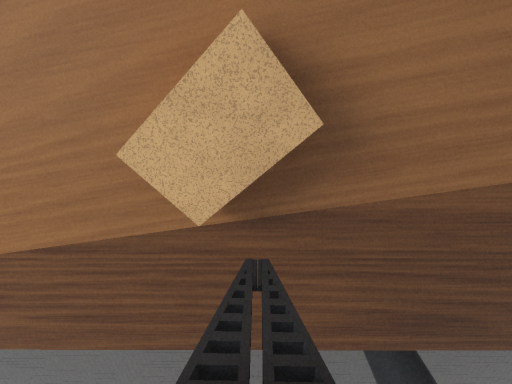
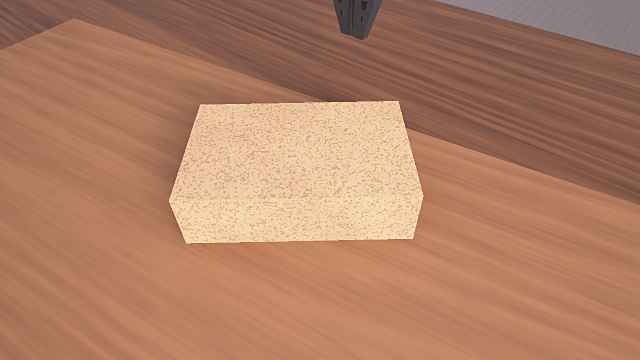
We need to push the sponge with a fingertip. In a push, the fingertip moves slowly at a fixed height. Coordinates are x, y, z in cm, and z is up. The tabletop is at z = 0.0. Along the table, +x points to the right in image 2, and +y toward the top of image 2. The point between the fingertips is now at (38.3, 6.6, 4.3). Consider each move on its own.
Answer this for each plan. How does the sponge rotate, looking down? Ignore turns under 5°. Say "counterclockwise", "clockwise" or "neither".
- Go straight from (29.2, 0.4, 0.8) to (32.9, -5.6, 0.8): counterclockwise
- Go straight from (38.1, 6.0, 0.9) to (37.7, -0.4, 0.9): clockwise
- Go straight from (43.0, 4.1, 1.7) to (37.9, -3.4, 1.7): clockwise
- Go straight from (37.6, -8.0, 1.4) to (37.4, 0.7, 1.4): counterclockwise
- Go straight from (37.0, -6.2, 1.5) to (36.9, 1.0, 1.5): counterclockwise
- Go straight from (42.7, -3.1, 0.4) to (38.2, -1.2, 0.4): neither
